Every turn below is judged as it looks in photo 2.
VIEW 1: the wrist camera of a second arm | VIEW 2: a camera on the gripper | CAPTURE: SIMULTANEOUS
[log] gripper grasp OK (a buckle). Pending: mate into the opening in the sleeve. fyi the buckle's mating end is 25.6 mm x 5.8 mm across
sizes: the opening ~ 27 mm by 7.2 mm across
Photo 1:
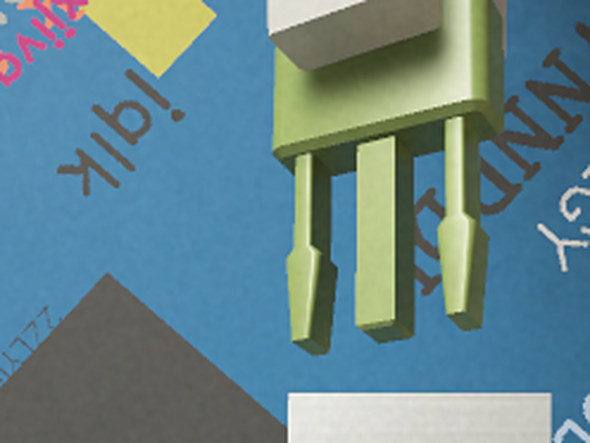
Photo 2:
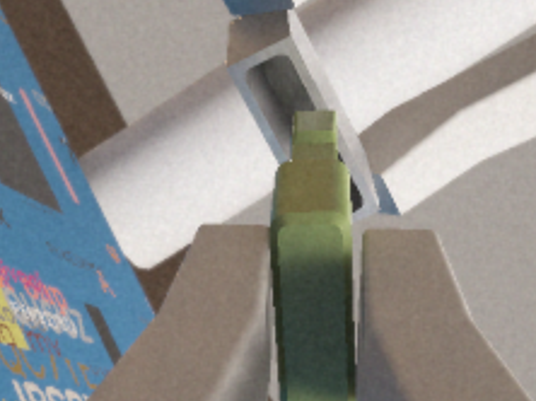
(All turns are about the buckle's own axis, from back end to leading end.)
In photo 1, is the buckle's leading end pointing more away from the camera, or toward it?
Toward
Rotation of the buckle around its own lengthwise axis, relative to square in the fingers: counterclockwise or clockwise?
Counterclockwise
